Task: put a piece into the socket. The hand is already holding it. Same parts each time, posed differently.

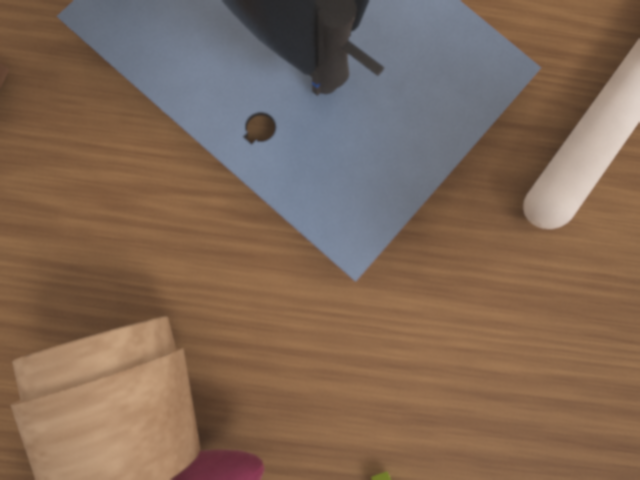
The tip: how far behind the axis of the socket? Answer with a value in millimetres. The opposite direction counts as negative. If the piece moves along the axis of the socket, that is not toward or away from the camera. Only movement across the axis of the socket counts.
11

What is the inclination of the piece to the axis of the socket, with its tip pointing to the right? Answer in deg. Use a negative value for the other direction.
2

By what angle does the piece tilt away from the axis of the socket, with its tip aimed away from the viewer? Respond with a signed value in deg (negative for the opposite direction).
-6

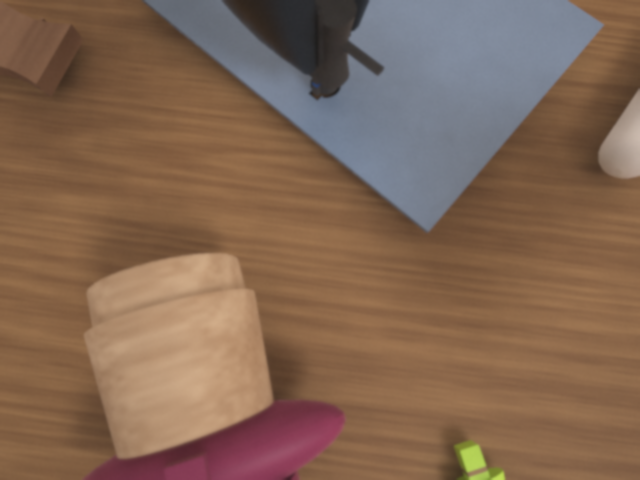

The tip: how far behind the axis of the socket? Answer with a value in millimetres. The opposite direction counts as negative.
0

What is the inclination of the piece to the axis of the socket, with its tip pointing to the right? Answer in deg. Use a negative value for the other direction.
0

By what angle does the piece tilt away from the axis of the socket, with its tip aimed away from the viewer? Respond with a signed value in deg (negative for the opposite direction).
0

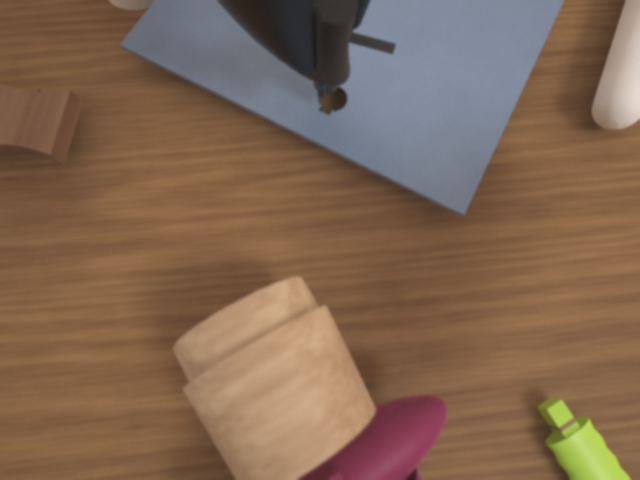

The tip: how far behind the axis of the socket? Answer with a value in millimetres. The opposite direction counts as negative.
1

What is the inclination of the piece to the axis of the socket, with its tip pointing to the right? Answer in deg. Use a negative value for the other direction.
1

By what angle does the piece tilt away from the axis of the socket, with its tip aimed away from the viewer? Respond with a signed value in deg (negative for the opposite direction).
2
